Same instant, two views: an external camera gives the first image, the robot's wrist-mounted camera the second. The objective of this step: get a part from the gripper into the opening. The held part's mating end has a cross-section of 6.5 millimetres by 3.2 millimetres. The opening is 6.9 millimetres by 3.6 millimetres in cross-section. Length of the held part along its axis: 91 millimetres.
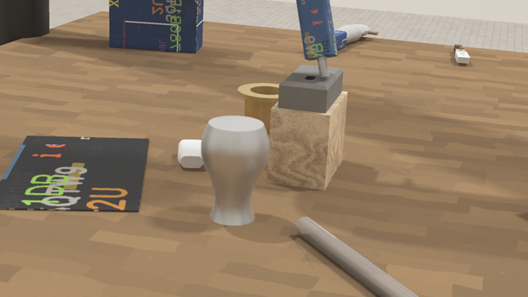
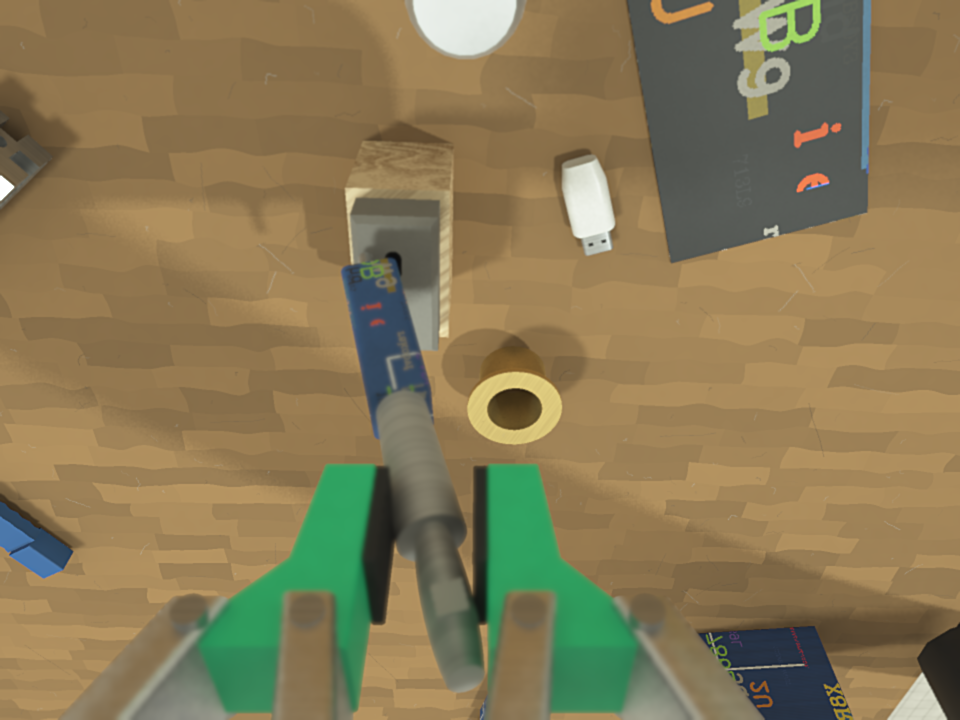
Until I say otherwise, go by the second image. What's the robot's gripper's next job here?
Swing the part's rear end 18° left and 10° toward the camera, pivoting on its tip. Twist it 4° clockwise, as seen from its rear end. Move the part 6 mm right. Then push it straight in.
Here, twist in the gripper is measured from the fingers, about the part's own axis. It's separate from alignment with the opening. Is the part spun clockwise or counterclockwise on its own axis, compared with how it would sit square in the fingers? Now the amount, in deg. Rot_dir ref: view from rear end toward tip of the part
0°
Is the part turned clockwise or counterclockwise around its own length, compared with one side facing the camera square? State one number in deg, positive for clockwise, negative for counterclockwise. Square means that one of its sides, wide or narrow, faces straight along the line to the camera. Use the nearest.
3
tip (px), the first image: [324, 77]
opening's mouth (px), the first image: [310, 77]
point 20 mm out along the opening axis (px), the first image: [313, 28]
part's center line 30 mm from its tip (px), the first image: [313, 2]
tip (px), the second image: [366, 262]
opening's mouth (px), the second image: [393, 265]
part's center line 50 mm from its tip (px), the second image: [410, 447]
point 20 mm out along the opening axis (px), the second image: [383, 313]
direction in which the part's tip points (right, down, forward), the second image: [-0.26, -0.75, 0.61]
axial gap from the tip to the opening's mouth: 1 mm
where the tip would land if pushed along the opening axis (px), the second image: [366, 260]
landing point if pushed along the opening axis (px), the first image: [324, 80]
